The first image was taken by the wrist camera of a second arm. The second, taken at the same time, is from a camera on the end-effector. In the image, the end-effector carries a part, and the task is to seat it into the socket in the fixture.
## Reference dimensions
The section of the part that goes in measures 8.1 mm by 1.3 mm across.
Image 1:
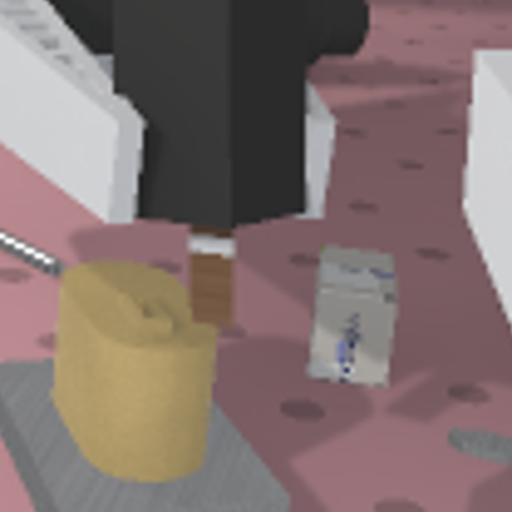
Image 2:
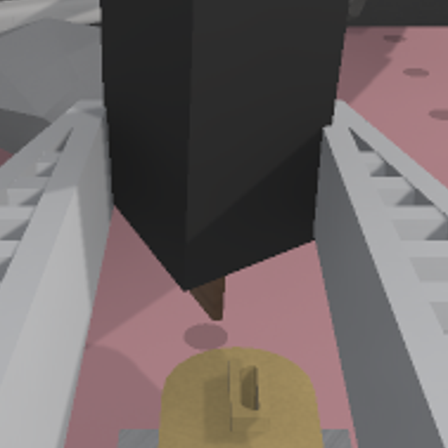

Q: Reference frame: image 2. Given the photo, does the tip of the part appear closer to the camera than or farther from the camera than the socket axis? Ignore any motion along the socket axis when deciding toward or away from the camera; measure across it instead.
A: farther
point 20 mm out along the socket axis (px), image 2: (251, 255)
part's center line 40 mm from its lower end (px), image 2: (216, 64)
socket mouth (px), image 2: (249, 387)
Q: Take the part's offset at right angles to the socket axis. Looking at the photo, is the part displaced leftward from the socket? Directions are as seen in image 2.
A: Yes
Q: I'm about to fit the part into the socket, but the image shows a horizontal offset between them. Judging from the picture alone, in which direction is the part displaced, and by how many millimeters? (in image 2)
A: Left, 6 mm.
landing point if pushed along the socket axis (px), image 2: (204, 322)
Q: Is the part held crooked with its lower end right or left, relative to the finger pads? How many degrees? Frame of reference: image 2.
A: left, 2°
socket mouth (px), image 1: (145, 306)
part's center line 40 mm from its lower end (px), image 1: (210, 54)
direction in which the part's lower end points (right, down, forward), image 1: [0.02, 1.00, 0.08]
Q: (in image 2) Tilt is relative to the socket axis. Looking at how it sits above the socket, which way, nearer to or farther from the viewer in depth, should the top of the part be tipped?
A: Away from the viewer
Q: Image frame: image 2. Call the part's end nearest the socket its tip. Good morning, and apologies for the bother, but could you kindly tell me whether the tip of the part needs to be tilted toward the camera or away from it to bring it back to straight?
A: Toward
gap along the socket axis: 3 mm
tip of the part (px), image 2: (204, 304)
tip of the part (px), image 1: (214, 323)
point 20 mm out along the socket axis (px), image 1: (156, 185)
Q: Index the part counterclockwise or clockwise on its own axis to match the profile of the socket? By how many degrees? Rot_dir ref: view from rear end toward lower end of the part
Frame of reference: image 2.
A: clockwise, 31°
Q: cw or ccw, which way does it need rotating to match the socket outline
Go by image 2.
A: cw
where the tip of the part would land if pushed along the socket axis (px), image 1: (212, 342)
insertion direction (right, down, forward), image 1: [-0.09, 0.96, 0.25]
